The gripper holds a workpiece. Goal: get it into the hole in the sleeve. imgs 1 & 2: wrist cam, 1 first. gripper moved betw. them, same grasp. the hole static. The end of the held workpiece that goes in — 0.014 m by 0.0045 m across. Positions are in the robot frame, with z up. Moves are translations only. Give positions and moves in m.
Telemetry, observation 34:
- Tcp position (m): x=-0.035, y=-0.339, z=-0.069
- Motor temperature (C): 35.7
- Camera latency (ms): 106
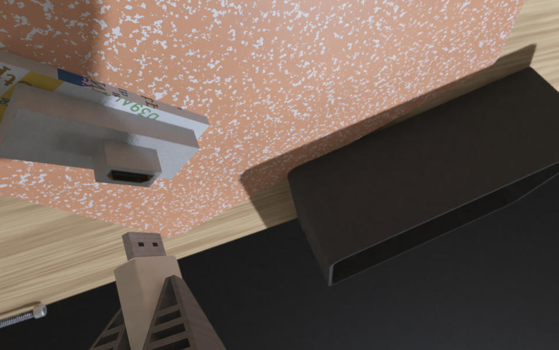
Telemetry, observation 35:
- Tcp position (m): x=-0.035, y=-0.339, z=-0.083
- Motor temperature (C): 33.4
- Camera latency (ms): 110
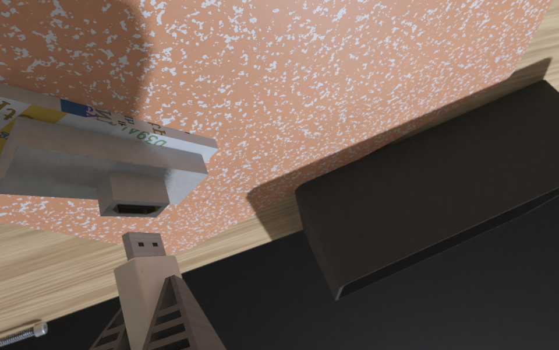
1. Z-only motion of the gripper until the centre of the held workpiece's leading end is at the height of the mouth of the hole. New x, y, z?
x=-0.035, y=-0.339, z=-0.093

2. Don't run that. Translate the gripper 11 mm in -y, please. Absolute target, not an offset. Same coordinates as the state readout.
x=-0.035, y=-0.350, z=-0.083

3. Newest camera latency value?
110 ms
